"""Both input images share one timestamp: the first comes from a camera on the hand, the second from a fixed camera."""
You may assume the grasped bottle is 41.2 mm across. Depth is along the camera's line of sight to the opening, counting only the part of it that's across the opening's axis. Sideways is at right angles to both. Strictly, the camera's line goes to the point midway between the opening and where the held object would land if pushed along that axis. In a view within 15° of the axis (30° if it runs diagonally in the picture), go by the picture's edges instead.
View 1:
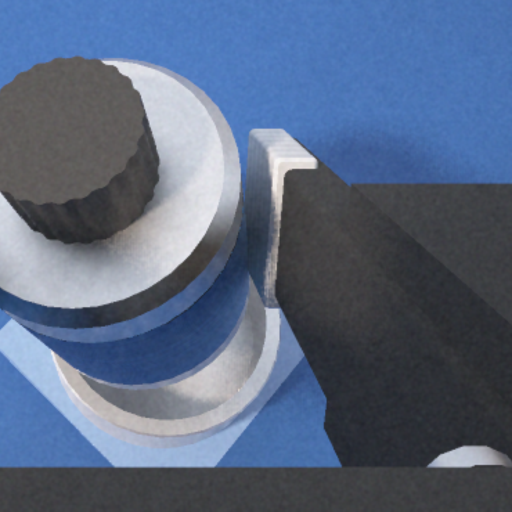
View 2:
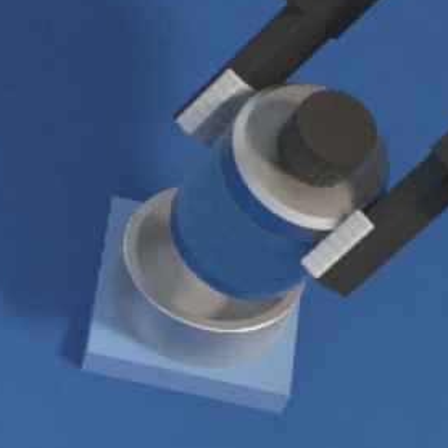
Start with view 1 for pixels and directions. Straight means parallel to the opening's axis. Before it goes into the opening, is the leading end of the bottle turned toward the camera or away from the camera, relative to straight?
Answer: away
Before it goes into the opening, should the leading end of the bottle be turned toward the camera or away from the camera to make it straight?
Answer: toward
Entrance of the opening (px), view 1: (163, 312)
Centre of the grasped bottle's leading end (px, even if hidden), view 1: (141, 281)
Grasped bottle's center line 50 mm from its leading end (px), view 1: (74, 155)
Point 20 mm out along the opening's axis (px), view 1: (170, 280)
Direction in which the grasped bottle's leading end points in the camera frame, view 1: [0.21, 0.46, 0.86]
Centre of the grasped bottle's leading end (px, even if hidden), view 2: (240, 233)
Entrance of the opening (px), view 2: (215, 255)
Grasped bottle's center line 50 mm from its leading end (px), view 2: (324, 140)
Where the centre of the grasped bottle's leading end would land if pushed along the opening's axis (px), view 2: (224, 270)
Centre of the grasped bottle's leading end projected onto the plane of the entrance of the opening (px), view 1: (138, 307)
